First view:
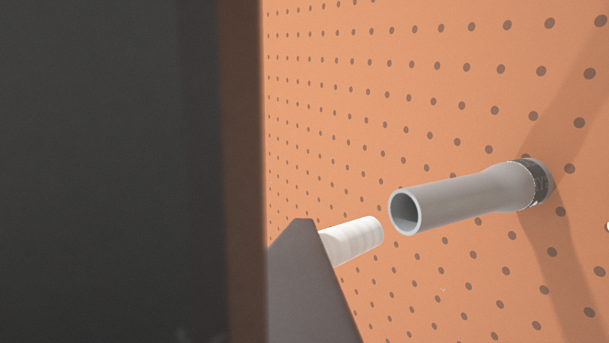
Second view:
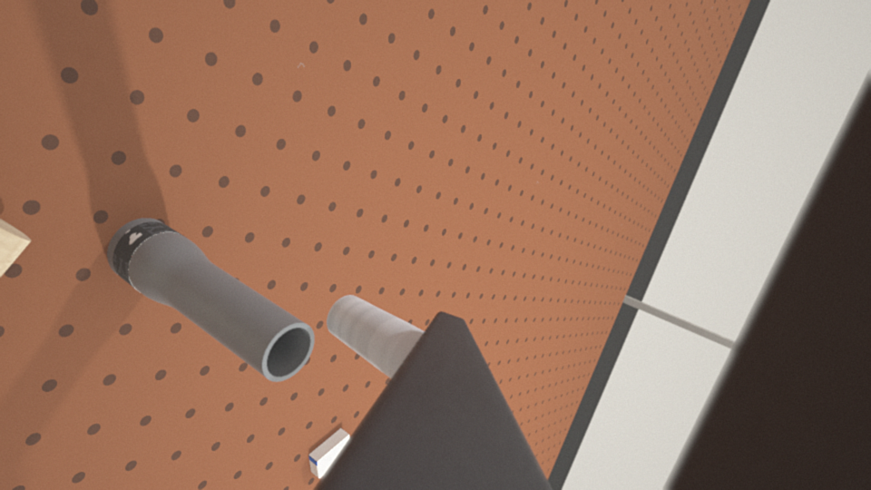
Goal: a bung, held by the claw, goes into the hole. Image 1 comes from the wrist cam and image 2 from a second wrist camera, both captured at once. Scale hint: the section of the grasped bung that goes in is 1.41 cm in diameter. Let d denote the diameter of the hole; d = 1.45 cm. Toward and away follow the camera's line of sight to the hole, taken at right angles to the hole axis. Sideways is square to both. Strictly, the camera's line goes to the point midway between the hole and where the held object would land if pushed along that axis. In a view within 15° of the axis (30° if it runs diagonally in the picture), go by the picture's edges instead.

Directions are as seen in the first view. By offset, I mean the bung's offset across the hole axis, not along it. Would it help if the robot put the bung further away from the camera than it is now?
No
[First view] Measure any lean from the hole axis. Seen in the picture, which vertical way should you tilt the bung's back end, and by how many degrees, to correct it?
Up, 5°
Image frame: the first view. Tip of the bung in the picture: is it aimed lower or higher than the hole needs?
higher
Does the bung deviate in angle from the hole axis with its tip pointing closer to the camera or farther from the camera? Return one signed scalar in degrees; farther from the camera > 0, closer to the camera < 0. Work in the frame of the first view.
5
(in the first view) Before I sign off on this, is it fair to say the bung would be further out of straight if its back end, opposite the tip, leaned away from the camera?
No
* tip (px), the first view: (372, 231)
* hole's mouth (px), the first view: (403, 212)
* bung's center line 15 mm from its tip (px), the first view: (344, 242)
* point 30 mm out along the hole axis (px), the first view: (335, 228)
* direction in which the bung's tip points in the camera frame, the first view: [0.79, -0.20, 0.58]
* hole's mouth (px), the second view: (289, 352)
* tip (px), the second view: (344, 315)
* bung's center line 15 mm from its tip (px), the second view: (379, 337)
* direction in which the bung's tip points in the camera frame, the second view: [-0.71, -0.31, 0.63]
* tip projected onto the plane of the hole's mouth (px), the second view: (337, 310)
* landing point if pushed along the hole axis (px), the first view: (378, 229)
